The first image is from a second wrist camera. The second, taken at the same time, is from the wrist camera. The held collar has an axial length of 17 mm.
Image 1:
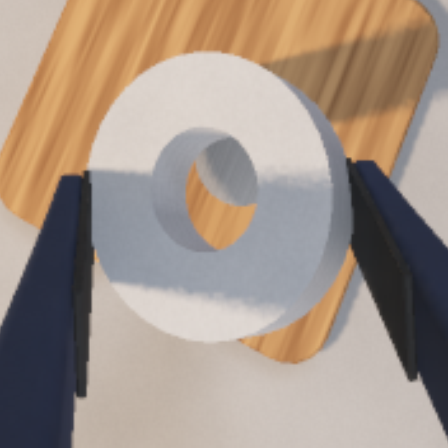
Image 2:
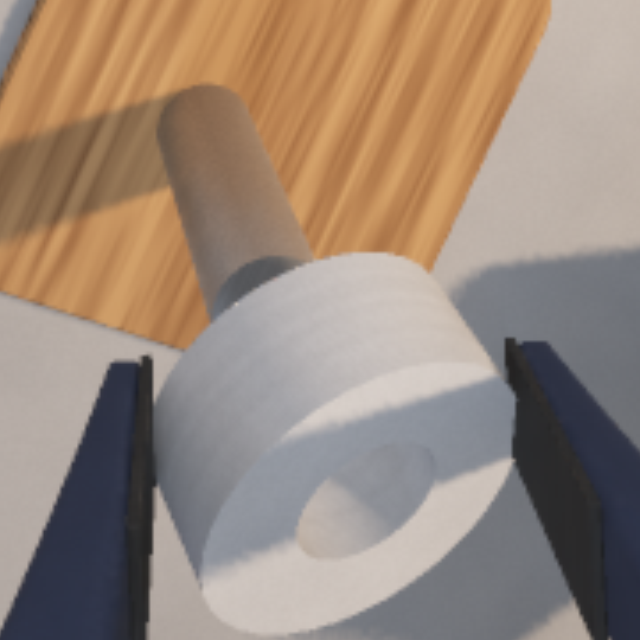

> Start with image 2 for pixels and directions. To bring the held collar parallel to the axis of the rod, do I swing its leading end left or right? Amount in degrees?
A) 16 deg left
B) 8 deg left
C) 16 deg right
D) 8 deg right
D
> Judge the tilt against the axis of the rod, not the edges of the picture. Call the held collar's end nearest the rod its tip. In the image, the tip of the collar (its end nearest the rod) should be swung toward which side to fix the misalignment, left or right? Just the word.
right
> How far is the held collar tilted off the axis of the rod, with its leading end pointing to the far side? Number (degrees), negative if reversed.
-20
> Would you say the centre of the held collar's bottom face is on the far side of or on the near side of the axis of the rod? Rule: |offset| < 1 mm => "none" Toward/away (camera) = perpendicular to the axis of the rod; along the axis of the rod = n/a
near side
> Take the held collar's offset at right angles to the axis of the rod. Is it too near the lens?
Yes
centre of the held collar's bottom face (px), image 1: [234, 194]
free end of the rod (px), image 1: [238, 158]
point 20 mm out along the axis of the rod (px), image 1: [232, 186]
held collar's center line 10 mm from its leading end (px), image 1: [216, 190]
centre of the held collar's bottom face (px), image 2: [301, 382]
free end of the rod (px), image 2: [271, 313]
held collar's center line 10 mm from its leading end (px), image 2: [340, 452]
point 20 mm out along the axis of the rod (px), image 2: [307, 409]
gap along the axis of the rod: 17.4 mm
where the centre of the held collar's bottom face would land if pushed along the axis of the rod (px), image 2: [270, 300]
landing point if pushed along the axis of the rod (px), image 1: [239, 169]
